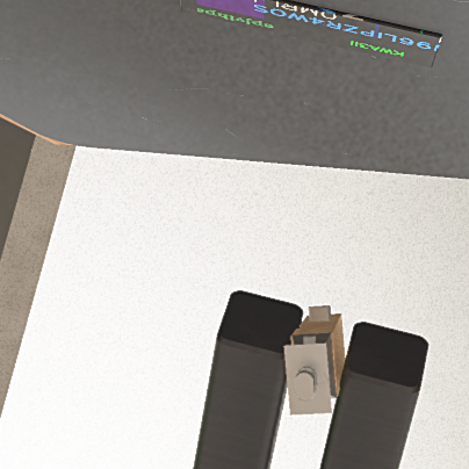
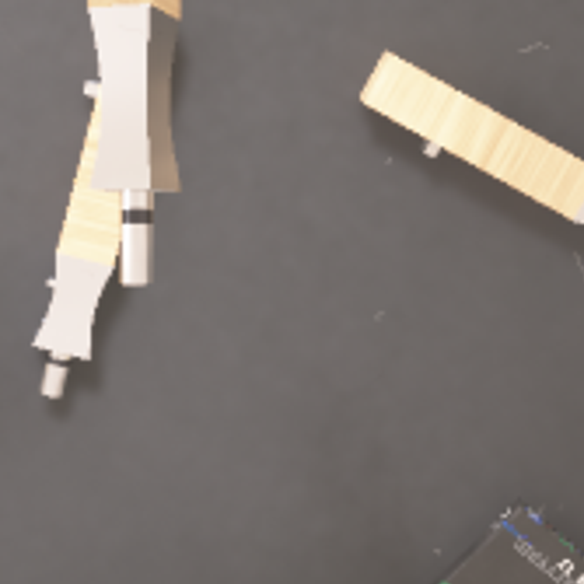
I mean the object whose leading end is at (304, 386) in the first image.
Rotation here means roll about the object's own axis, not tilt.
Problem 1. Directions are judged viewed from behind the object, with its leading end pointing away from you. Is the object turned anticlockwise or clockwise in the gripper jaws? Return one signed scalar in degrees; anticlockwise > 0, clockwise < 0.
-18.1

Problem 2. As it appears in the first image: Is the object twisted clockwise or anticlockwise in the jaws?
Anticlockwise

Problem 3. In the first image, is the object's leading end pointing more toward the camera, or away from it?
Toward
